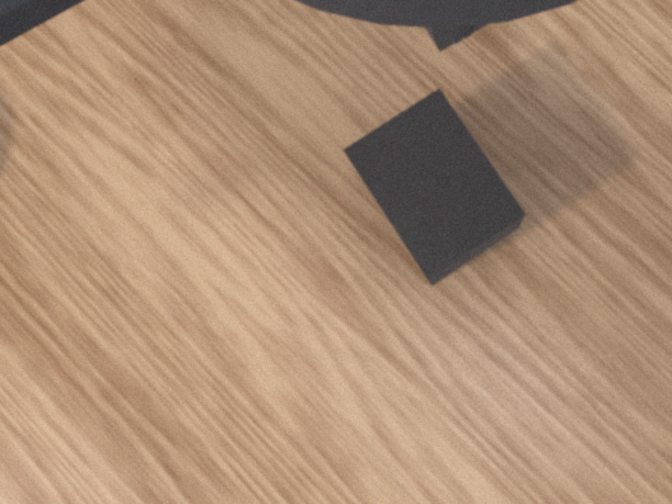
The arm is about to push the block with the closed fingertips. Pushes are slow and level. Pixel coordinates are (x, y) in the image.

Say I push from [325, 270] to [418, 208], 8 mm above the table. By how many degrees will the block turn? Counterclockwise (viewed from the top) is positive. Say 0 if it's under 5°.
0
